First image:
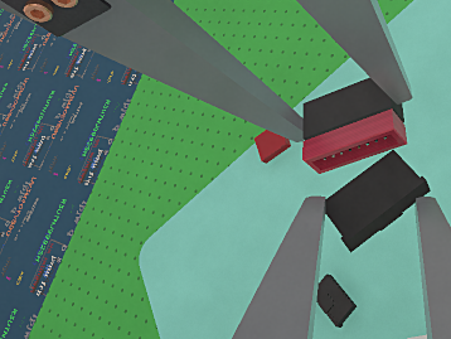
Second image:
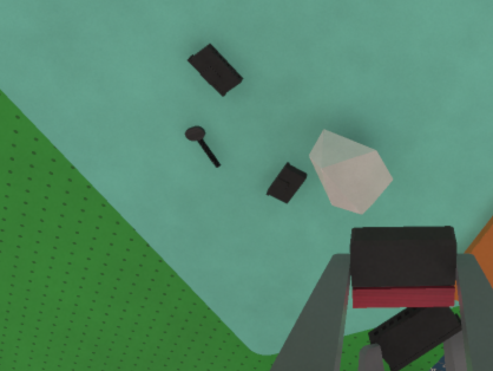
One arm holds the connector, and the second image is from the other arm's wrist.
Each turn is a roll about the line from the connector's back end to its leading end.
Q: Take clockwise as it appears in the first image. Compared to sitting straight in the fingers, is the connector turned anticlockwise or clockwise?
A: anticlockwise
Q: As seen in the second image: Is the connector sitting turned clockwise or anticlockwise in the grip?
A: clockwise
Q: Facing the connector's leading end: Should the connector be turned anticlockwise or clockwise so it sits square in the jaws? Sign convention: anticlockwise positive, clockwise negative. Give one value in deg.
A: 20
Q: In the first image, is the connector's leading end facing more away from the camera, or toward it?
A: away
